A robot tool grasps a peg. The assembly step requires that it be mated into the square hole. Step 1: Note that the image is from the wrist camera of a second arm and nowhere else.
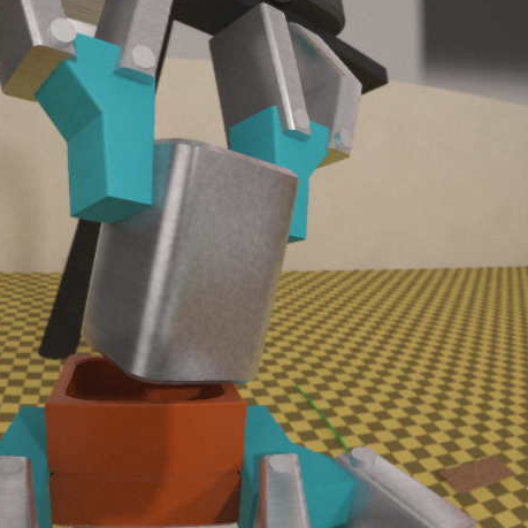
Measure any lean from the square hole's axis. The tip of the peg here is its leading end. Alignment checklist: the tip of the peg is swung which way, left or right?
left
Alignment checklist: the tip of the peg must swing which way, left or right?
right
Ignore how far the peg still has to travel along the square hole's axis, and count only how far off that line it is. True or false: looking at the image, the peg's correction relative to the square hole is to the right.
False
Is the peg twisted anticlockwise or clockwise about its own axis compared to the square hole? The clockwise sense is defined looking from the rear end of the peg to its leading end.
anticlockwise
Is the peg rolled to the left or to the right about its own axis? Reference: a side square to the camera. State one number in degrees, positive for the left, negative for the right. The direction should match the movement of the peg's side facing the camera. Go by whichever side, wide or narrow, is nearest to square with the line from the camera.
-35
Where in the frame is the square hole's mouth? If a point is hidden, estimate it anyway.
[144, 376]
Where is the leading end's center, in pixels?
[165, 360]
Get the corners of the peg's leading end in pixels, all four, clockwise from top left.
[79, 336], [184, 343], [258, 383], [139, 384]
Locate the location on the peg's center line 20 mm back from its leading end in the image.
[186, 261]
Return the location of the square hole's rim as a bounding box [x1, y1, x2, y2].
[61, 357, 229, 398]
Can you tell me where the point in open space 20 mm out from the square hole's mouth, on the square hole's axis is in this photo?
[144, 277]
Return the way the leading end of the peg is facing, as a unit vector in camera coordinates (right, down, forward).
[-0.19, 0.98, 0.06]
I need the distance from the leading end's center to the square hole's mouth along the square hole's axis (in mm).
3
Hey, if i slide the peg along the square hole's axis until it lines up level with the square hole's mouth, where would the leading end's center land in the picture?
[165, 376]
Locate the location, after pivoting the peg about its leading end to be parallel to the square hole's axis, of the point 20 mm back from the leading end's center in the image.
[166, 259]
